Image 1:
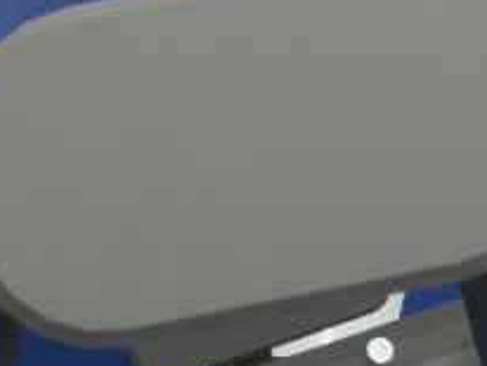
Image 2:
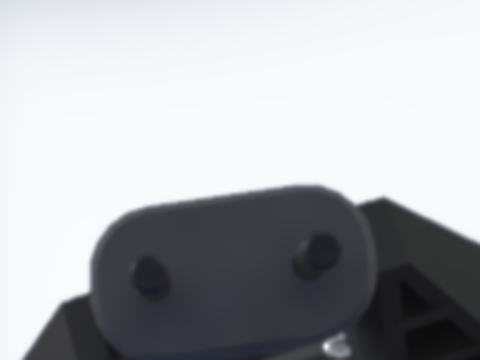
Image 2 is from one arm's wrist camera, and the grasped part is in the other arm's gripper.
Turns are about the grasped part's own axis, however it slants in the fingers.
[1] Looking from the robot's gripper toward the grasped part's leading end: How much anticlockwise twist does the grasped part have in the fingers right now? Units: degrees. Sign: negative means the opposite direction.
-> 10
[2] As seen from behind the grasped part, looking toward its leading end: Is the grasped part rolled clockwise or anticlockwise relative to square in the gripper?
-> Anticlockwise
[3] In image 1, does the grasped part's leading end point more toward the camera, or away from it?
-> Away
